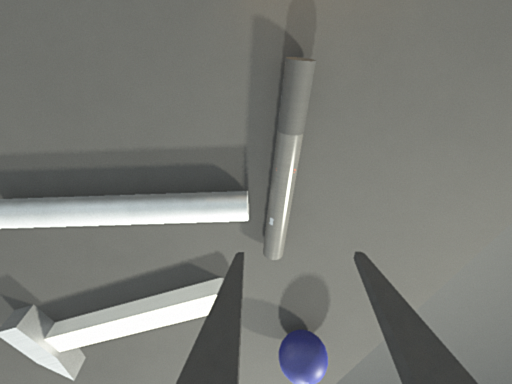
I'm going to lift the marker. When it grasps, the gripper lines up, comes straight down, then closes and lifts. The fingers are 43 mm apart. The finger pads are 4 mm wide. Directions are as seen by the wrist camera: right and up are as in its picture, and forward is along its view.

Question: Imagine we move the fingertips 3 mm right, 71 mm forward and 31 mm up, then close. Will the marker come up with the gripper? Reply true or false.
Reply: false
